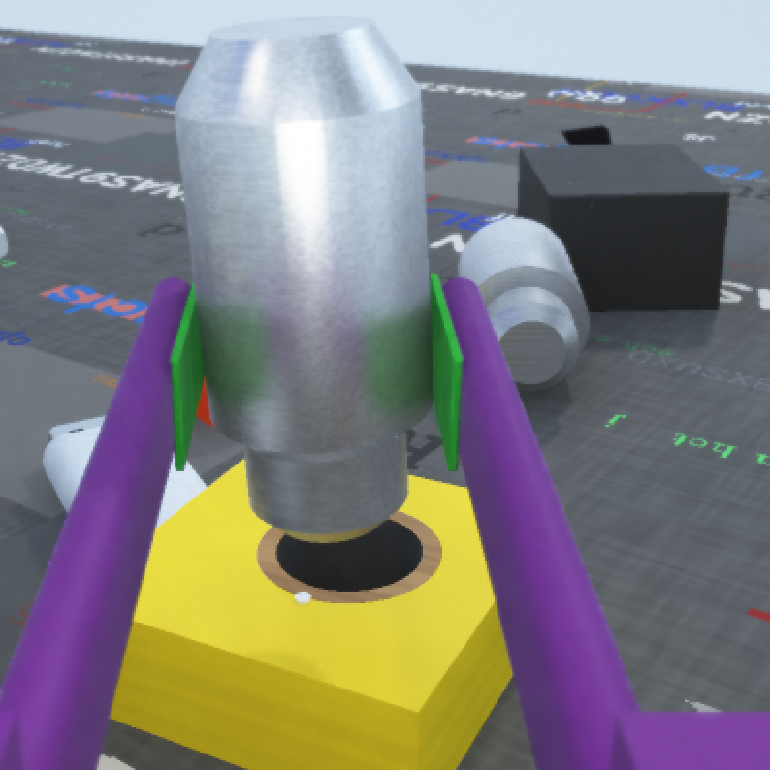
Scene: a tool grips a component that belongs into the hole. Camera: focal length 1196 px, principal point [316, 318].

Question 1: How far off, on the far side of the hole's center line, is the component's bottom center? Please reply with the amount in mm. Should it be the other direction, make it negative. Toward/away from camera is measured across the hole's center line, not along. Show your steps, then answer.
Bottom at [330, 513], hole at [349, 550]
Gap along the axis ≈ 12.6 mm
Pushed straight in, it lands at [332, 607]
Its miss has a component of 56.8 px toward the camera
Scale that way ≈ 4.54 px/mm
Offset = 56.8 / 4.54 = 12.5 mm
=> -12.5
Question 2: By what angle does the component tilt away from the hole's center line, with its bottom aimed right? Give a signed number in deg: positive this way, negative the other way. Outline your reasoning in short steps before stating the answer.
Bottom at [330, 513]
50 mm back along its center line: [295, 71]
If it were straight, that would be at [319, 70]
The difference has a component of 24.3 px left
At about 10.09 px/mm, that's 24.3 / 10.09 = 2.4 mm
Its rear end leans asin(2.4 / 50) = 3° that way, so its bottom points right
=> 3
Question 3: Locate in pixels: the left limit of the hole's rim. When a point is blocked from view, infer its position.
[276, 551]
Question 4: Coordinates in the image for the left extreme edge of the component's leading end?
[275, 516]
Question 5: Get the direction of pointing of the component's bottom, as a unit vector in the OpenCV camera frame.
[0.07, 0.93, 0.35]
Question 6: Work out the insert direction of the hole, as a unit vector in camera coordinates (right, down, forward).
[0.03, 0.94, 0.35]
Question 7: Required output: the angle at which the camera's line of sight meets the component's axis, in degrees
60 degrees
